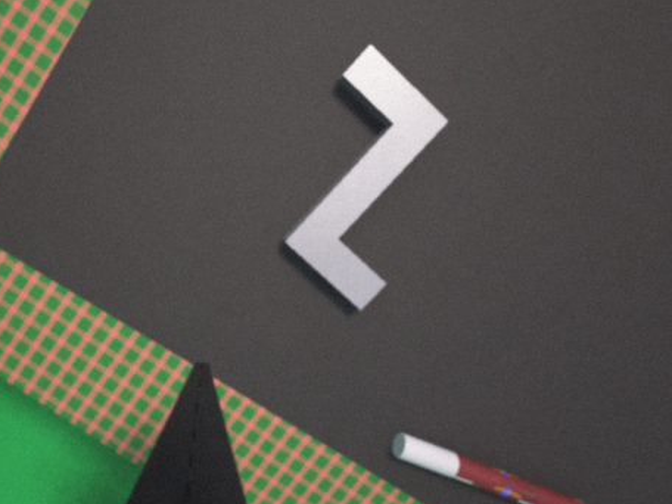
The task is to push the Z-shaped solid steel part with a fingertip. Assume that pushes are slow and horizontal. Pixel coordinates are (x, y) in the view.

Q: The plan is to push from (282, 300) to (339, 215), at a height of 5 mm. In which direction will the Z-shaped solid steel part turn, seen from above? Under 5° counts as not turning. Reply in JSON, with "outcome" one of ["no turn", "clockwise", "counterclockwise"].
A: {"outcome": "no turn"}
